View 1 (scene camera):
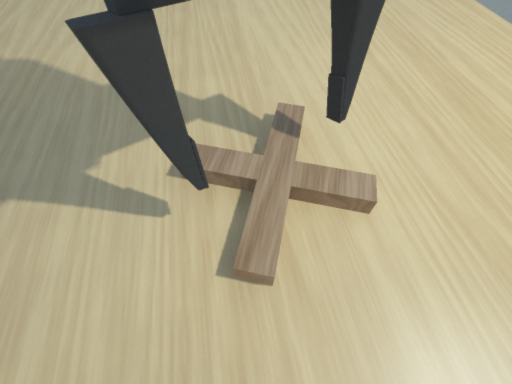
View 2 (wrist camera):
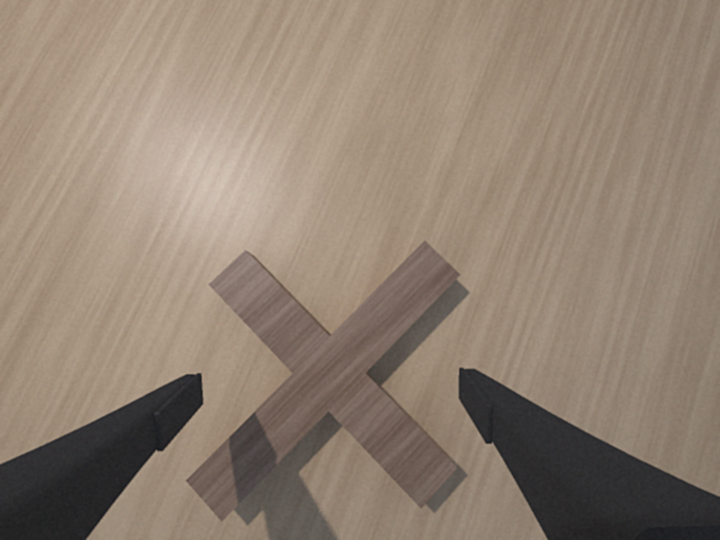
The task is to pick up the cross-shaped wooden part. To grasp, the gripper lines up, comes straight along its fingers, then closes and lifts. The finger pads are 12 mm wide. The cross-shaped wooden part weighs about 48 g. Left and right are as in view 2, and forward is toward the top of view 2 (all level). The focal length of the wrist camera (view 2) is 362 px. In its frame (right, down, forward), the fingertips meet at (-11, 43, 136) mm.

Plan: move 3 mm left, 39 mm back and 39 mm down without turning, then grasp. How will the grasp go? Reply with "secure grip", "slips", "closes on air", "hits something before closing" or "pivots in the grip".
hits something before closing

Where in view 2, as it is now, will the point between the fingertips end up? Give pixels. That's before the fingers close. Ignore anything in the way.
(328, 457)
